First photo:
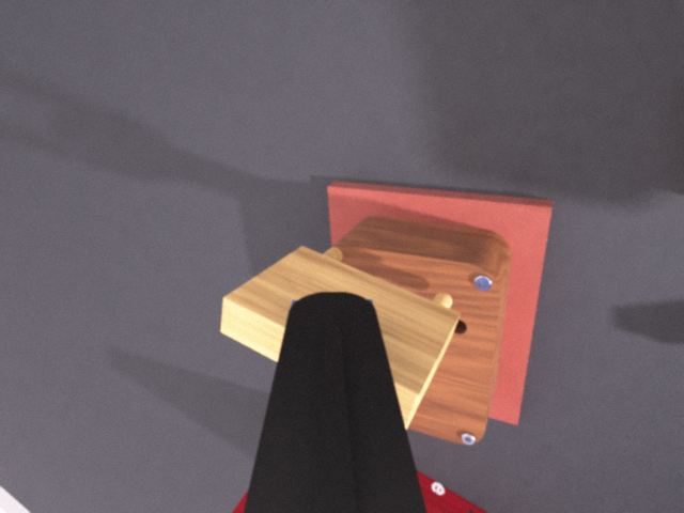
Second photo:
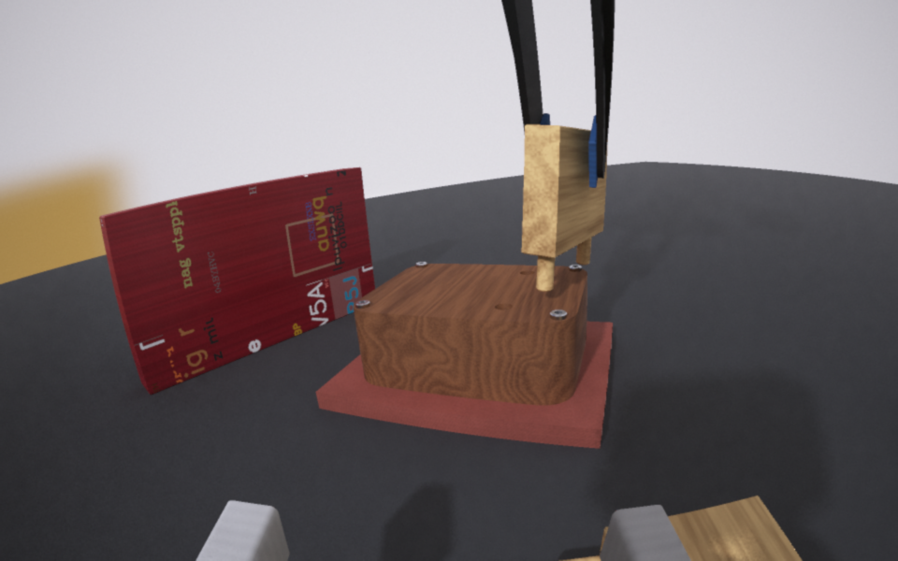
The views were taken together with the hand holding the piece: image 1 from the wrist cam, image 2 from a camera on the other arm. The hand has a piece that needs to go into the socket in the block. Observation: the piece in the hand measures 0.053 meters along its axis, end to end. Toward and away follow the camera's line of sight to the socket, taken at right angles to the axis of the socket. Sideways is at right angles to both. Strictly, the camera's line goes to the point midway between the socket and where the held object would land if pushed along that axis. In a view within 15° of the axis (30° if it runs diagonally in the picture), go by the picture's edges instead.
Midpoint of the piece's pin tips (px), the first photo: [387, 276]
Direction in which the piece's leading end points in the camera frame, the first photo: [0.45, -0.36, 0.82]
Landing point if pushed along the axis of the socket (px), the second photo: [565, 286]
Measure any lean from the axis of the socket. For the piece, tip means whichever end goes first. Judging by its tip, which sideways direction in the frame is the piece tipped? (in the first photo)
Right
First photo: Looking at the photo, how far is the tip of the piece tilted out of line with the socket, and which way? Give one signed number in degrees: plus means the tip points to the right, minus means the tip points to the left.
3°
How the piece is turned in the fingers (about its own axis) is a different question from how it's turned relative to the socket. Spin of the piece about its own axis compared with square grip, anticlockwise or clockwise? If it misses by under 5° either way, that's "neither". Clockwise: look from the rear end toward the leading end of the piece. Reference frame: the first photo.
Clockwise
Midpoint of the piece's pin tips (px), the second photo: [565, 275]
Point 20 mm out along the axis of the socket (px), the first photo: [382, 347]
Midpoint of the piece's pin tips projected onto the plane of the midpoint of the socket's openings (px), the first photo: [392, 270]
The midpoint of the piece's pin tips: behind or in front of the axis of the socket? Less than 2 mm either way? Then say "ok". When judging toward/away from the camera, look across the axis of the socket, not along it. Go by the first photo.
In front
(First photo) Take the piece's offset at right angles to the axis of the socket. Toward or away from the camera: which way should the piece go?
Away from the camera
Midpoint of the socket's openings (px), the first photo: [401, 315]
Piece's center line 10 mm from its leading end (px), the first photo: [376, 288]
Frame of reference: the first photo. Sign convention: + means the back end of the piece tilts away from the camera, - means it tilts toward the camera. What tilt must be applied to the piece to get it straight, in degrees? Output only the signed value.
+3
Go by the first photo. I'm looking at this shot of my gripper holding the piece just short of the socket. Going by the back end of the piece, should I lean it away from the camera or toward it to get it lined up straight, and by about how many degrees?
Away from the camera, 3°
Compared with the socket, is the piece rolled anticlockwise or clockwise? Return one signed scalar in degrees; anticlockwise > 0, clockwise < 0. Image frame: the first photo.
-14
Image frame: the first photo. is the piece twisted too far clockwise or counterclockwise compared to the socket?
clockwise
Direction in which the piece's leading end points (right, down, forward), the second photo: [0.00, 0.96, 0.29]
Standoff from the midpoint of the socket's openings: 4.4 mm
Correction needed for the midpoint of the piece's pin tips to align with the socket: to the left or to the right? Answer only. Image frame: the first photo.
Right
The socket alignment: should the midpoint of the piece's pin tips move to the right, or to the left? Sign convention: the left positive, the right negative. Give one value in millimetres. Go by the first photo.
-11.6
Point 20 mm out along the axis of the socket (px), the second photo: [514, 235]
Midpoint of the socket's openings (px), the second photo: [516, 287]
